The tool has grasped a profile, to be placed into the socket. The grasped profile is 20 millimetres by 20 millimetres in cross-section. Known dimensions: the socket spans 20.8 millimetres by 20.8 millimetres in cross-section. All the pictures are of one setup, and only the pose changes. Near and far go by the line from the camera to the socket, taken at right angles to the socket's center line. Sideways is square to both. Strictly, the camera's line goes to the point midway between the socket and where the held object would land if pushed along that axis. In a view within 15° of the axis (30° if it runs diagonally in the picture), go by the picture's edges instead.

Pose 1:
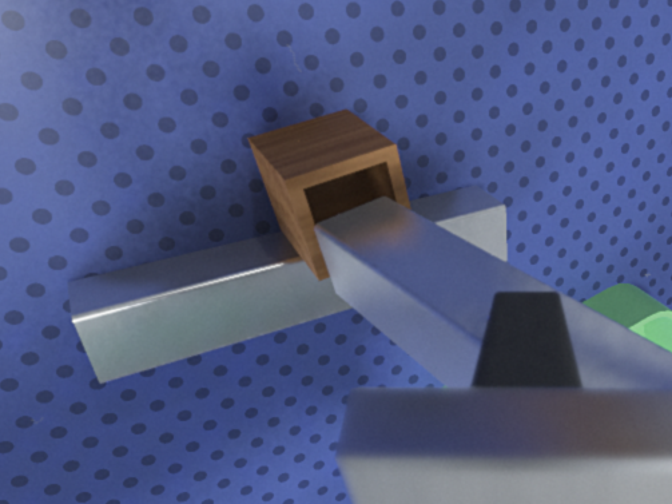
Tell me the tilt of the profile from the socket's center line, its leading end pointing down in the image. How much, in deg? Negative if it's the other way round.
4
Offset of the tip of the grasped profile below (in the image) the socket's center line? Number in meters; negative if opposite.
0.0080
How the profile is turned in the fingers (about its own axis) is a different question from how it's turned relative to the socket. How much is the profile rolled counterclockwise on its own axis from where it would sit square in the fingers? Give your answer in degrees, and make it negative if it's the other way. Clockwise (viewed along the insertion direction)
-1
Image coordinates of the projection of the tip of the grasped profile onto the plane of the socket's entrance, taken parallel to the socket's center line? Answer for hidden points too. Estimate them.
[360, 243]

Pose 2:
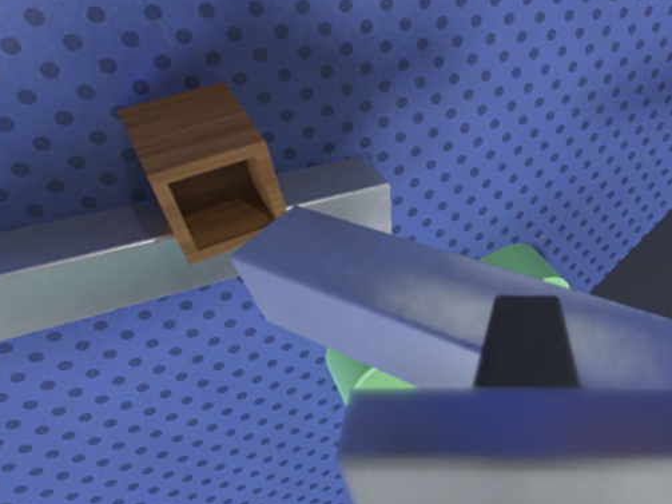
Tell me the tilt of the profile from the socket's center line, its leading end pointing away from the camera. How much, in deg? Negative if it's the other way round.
7
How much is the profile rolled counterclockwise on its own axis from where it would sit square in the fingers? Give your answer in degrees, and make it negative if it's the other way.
3
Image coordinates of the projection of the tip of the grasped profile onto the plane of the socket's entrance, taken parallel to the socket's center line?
[243, 197]

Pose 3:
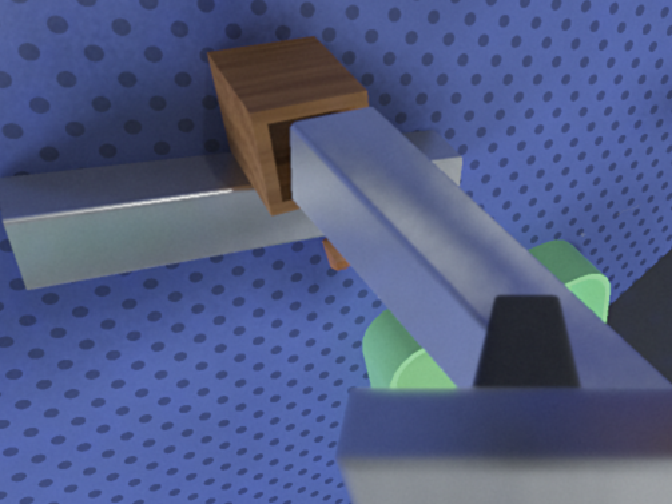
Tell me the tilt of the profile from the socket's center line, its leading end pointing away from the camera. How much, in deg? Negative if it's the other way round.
-9
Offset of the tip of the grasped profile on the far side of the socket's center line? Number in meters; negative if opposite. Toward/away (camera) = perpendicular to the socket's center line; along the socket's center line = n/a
-0.0071
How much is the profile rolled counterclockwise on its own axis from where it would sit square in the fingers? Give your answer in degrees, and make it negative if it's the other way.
-10
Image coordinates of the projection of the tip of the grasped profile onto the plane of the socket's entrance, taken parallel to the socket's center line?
[311, 126]

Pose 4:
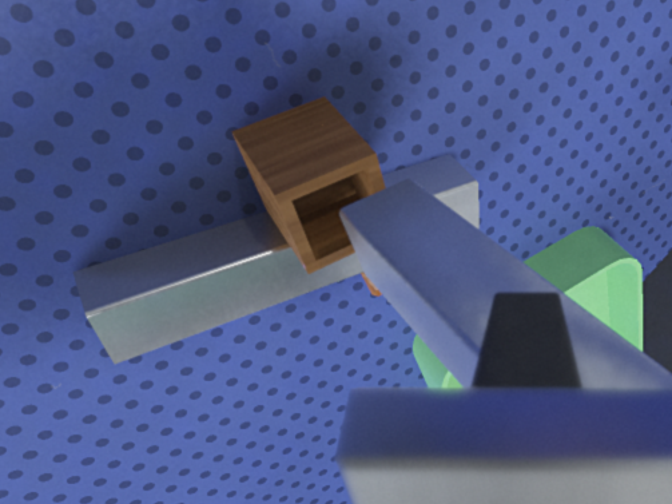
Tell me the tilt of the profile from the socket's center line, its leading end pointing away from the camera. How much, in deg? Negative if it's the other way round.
13
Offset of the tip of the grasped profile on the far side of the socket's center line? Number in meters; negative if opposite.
-0.0010
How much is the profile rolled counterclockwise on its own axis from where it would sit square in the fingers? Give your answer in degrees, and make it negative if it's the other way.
6
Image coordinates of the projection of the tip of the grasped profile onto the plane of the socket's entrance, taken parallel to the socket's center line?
[362, 196]

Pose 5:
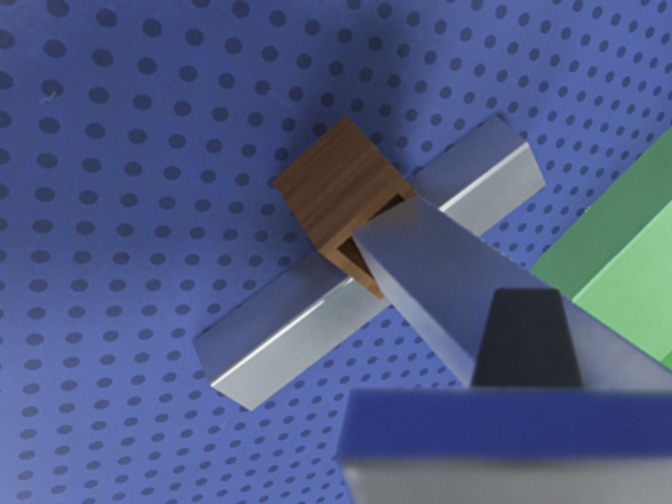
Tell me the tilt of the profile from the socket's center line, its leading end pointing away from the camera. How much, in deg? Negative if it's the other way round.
18
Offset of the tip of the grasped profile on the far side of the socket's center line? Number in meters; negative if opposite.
-0.0014
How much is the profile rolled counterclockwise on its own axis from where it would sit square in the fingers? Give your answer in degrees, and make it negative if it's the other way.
11
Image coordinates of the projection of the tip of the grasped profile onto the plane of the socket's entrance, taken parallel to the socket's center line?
[393, 234]

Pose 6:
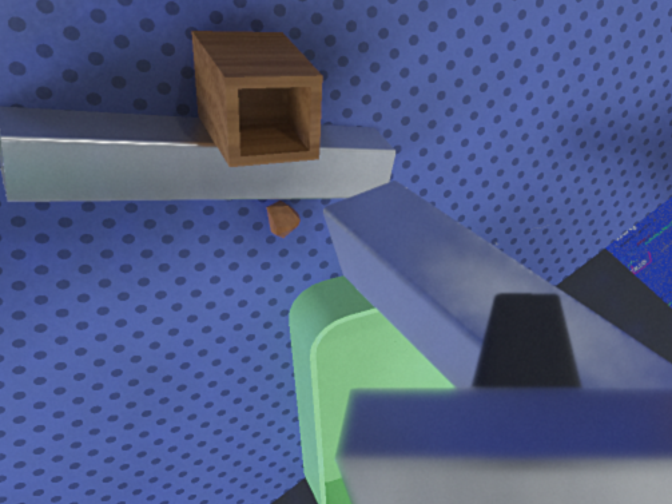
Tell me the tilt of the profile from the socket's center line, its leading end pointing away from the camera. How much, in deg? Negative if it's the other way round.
10
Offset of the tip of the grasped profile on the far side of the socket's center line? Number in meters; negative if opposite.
0.0017
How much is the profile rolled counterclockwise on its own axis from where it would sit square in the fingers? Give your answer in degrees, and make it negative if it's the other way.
0
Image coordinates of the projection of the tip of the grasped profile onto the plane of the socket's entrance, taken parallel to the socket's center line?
[287, 120]

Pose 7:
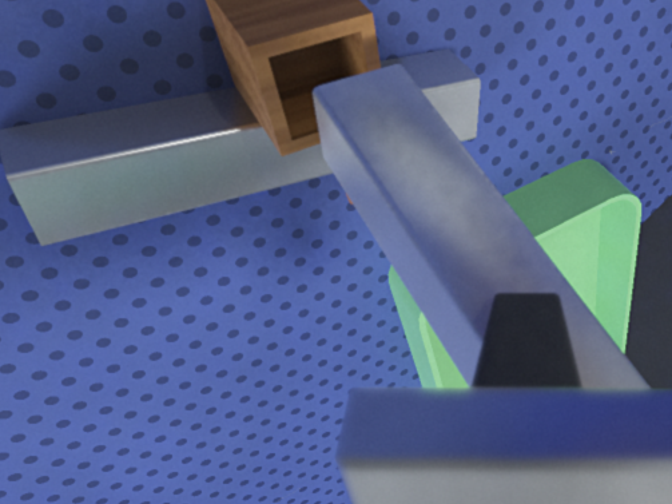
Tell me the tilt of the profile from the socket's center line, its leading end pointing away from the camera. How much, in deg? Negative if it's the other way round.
-7
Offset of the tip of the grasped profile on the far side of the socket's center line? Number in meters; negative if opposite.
0.0015
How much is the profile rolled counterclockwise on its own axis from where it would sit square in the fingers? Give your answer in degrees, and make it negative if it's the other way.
0
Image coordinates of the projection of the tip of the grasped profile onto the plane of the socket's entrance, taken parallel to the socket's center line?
[338, 84]

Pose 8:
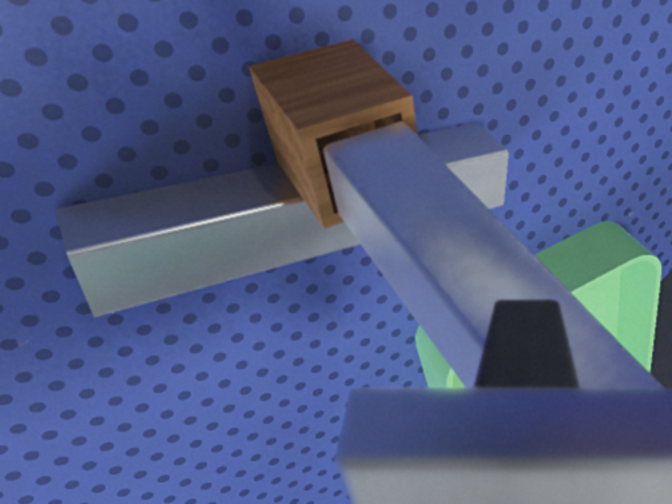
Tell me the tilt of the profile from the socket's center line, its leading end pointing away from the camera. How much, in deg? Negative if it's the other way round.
0
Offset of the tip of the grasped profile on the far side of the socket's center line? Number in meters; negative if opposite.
0.0000
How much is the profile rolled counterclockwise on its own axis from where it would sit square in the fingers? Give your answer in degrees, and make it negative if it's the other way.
0
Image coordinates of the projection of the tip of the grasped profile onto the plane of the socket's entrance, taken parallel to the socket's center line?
[366, 164]
